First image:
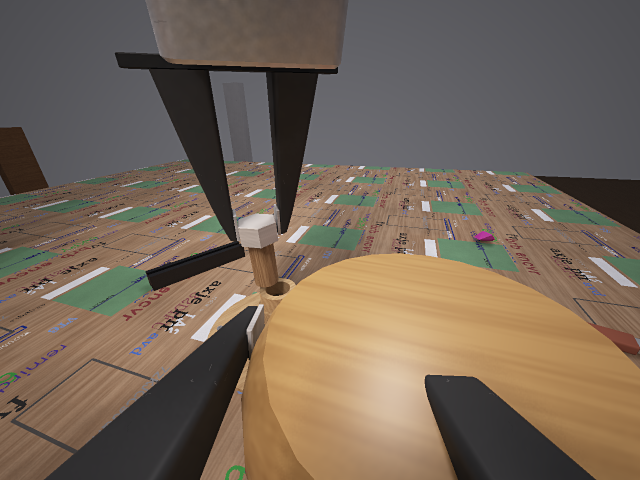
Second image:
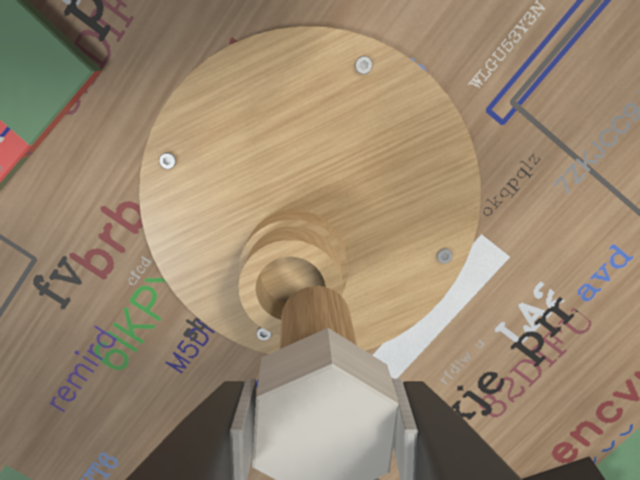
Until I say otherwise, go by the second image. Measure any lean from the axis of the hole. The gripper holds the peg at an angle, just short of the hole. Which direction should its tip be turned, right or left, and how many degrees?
Right, 2 degrees
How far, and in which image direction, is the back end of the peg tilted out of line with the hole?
2° to the right
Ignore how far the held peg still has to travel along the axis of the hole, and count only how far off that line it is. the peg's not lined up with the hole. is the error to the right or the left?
to the right
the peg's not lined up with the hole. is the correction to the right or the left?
to the left
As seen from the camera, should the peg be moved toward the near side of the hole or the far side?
near
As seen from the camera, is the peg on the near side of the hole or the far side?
far
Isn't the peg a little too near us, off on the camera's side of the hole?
No
